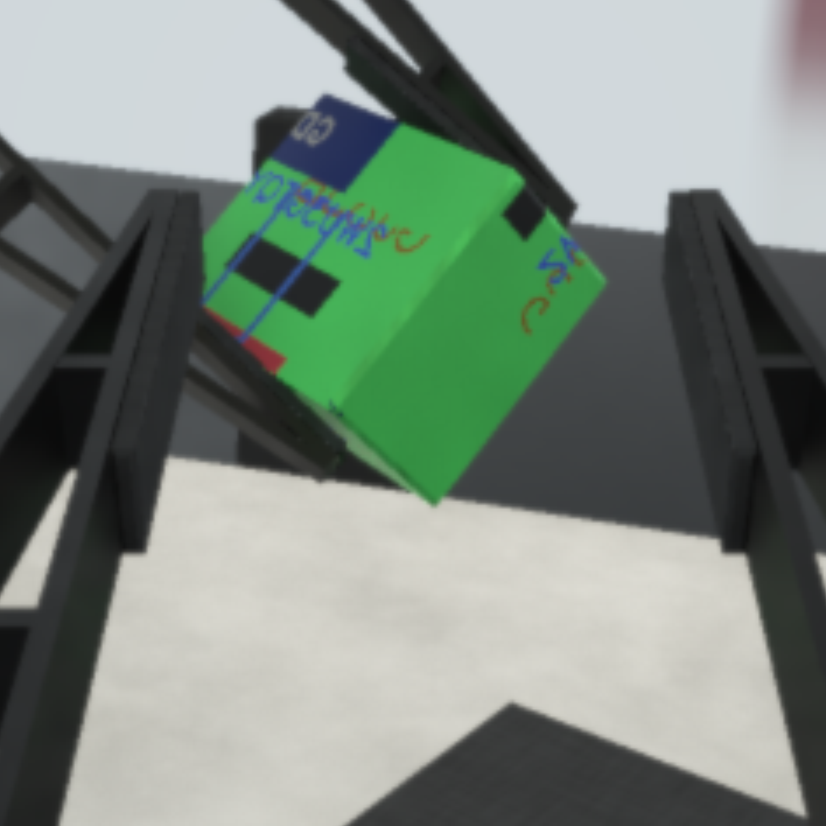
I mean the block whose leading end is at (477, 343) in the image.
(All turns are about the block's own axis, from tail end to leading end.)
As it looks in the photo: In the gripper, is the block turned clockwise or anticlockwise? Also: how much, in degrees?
anticlockwise, 9°
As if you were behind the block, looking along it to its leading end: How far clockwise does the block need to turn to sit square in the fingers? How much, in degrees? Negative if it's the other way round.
-9
